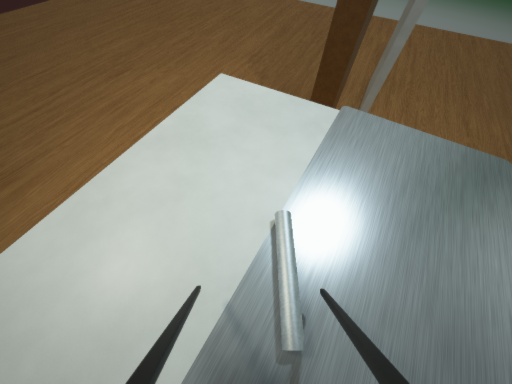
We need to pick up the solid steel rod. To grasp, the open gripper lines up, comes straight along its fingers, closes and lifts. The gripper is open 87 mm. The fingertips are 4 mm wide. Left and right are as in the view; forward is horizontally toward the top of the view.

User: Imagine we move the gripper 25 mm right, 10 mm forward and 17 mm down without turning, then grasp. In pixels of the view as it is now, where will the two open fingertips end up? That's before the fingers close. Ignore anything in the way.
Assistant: (236, 278) and (341, 281)

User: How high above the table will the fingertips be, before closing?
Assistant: 9 mm

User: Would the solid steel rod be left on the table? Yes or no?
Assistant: No

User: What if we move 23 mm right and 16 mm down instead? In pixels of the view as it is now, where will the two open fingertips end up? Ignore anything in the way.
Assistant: (233, 292) and (342, 294)
